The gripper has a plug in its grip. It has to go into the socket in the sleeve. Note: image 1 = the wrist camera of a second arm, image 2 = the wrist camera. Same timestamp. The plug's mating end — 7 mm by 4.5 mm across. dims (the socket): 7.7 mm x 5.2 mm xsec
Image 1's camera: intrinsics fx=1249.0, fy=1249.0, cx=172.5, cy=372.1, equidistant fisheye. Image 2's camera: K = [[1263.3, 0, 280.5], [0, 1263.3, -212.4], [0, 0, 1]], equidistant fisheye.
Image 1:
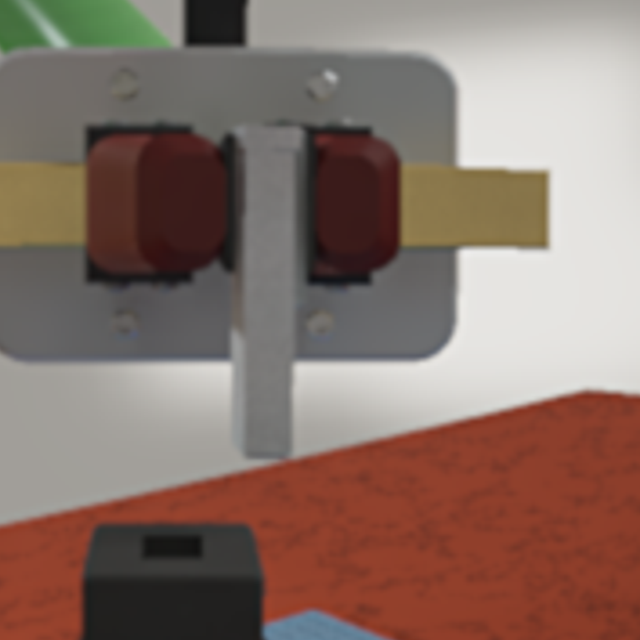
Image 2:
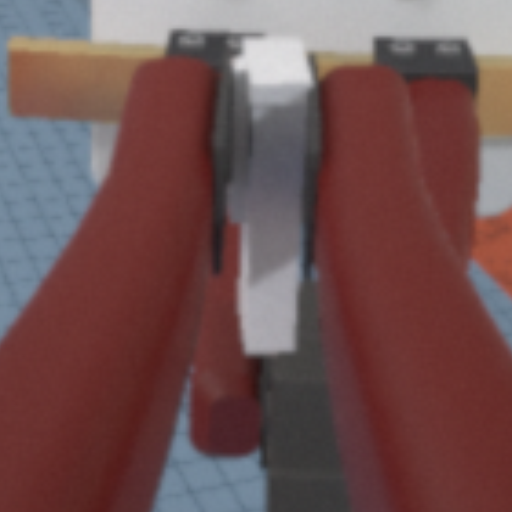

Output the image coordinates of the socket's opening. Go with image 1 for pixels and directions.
(173, 546)
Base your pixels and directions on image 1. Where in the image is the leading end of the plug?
(261, 451)
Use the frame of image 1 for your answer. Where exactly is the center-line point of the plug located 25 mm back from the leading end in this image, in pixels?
(263, 179)
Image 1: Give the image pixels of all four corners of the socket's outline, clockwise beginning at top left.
(143, 535), (202, 535), (204, 559), (141, 559)
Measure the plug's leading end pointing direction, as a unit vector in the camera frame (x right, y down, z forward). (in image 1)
[0.00, 0.99, 0.13]
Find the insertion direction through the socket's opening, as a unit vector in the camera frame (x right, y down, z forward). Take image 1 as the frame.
[0.00, 0.99, 0.13]
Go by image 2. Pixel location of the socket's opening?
(343, 326)
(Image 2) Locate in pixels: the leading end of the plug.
(265, 331)
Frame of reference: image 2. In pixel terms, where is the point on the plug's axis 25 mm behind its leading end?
(275, 106)
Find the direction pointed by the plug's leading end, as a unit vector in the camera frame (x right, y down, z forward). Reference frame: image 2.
[-0.04, 0.97, 0.25]
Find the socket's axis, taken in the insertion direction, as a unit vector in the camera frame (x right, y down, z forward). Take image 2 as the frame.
[-0.04, 0.97, 0.25]
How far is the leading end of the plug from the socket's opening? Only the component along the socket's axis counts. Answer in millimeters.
6.5 mm
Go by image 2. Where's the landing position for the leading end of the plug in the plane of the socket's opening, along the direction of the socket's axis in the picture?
(263, 381)
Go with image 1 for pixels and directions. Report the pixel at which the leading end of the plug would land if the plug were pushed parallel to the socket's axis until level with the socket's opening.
(260, 520)
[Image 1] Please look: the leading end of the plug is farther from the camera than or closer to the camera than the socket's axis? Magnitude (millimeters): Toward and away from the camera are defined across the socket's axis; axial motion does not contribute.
Farther, 9.5 mm
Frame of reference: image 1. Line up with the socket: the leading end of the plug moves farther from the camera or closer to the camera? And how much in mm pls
Closer, 9.5 mm
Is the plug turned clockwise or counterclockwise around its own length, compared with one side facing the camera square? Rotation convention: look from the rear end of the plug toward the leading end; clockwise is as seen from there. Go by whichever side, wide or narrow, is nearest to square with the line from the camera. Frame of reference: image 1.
Counterclockwise
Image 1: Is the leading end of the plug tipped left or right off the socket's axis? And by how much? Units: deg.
0 degrees
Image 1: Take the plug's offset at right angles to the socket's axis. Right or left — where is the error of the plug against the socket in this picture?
Right
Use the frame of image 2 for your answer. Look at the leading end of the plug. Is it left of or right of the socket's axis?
Left
